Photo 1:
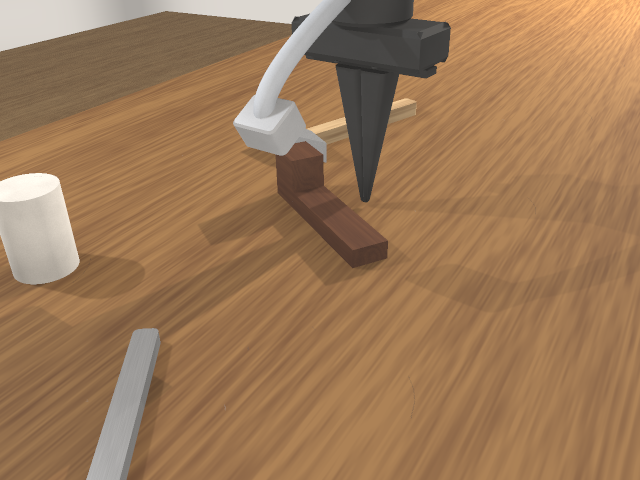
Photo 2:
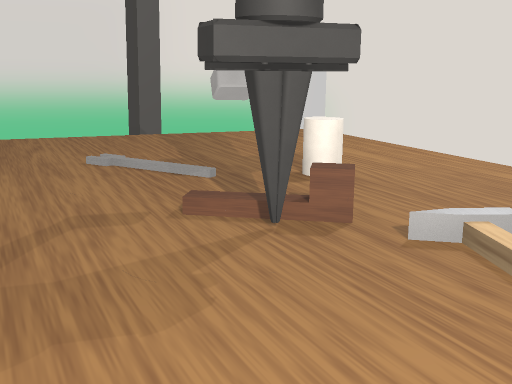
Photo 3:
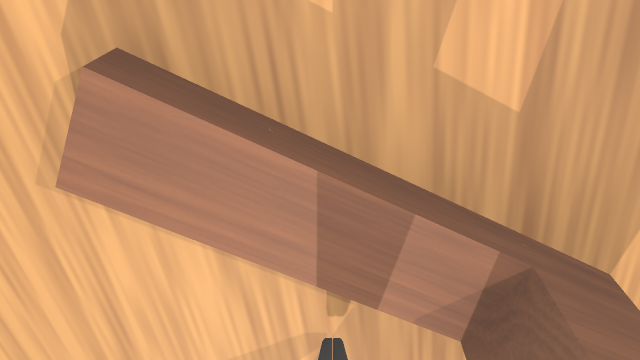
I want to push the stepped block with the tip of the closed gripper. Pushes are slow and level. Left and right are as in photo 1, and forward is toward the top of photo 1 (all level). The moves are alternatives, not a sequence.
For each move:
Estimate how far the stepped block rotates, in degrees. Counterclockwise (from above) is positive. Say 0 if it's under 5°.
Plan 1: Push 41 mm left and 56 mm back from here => -30
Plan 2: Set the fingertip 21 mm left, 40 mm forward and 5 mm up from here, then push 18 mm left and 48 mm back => 10
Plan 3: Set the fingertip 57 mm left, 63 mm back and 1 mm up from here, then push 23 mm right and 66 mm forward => 18
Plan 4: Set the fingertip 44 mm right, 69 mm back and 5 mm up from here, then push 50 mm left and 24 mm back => -12
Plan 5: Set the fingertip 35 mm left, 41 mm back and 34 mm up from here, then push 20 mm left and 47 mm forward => 0
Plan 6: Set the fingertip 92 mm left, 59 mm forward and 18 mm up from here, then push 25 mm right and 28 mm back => 0
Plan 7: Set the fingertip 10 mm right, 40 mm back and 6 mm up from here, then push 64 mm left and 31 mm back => -38
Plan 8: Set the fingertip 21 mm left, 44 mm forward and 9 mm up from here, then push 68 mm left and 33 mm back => 38
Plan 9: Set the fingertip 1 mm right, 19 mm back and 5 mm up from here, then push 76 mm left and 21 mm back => -53
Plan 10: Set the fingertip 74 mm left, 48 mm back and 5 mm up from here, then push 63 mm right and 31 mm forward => 39
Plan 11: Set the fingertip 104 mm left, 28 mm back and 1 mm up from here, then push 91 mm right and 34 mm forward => -35
